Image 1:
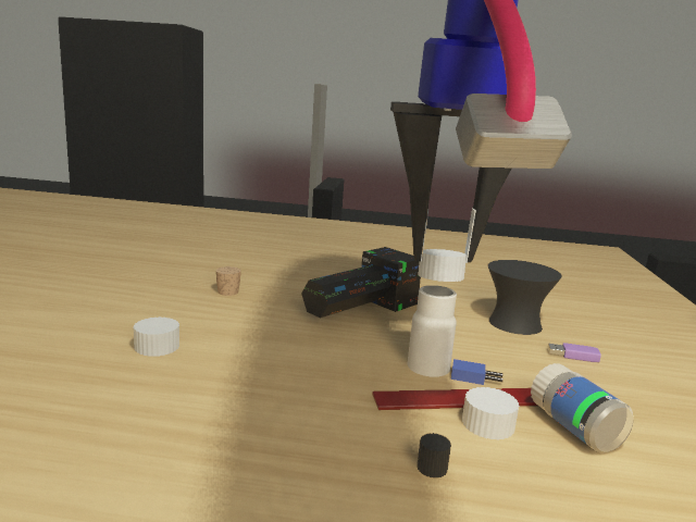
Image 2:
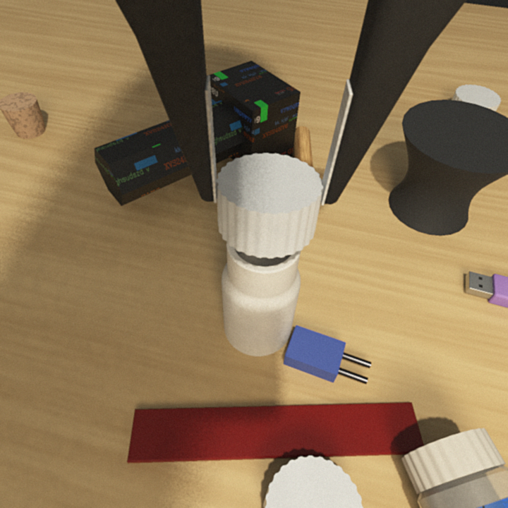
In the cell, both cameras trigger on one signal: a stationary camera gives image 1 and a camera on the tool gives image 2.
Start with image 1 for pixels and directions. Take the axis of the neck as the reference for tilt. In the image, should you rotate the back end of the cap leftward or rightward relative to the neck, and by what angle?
Rightward, 2°
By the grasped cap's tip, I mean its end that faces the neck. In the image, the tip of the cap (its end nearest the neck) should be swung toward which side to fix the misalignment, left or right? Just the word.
left
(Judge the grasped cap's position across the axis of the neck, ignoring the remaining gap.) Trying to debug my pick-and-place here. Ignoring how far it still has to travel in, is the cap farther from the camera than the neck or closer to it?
Closer
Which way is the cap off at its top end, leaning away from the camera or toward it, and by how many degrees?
Away from the camera, 6°
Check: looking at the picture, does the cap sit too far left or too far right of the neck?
Too far right
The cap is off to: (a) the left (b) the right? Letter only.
b
